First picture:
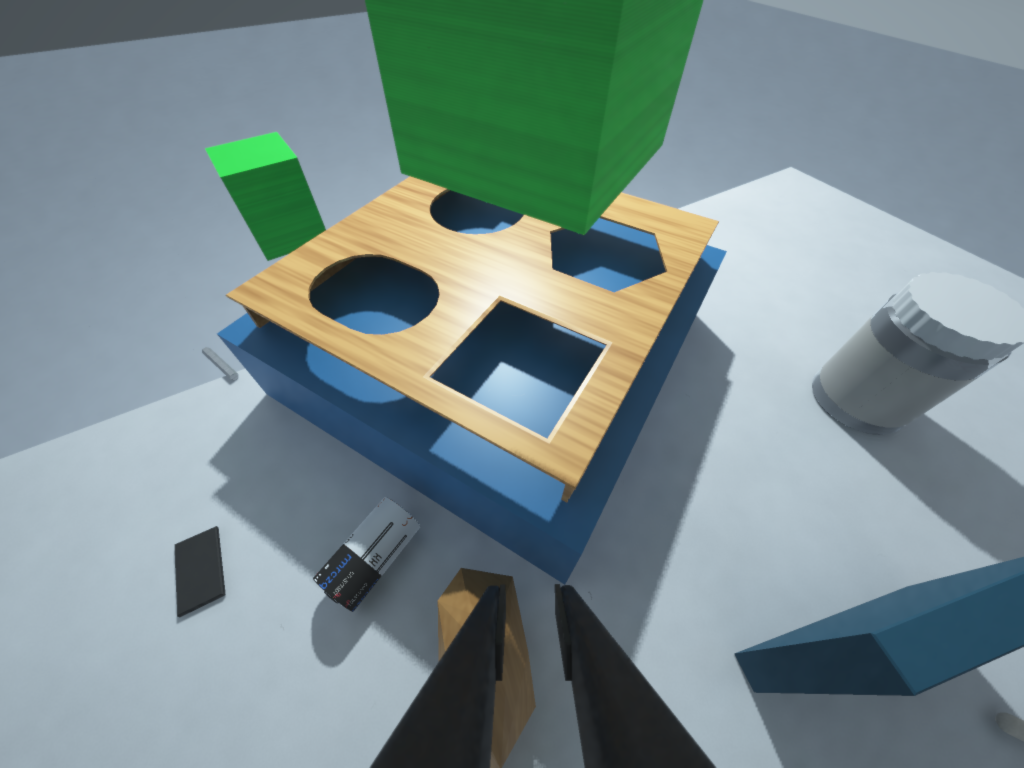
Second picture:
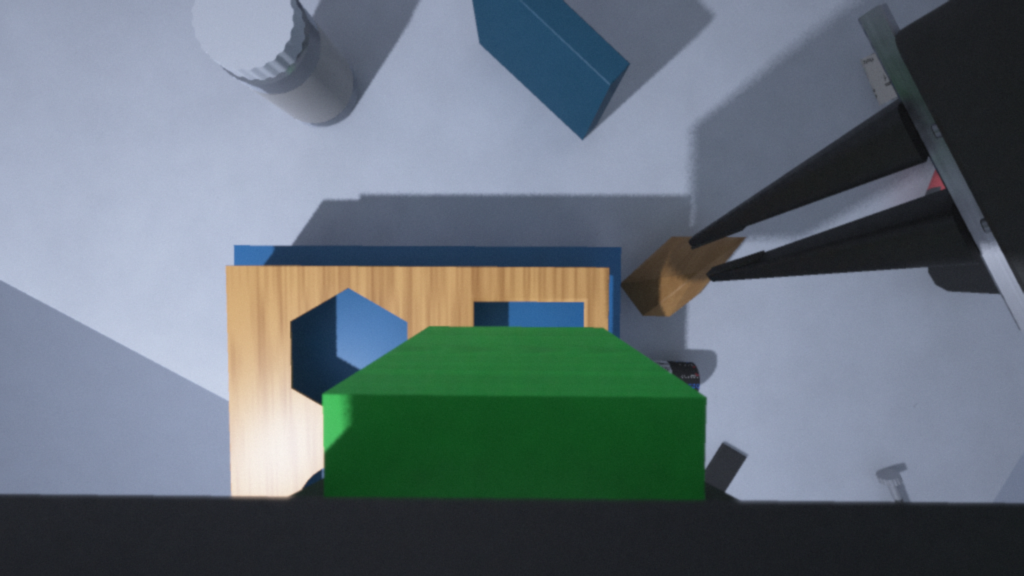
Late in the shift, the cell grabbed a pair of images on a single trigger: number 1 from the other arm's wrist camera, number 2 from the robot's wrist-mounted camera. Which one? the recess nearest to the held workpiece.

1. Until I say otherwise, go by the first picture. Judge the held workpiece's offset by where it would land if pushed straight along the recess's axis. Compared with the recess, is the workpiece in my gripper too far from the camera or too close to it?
It's too far from the camera.

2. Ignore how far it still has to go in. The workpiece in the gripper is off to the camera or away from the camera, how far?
Away from the camera, 6.4 mm.

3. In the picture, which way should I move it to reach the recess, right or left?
left
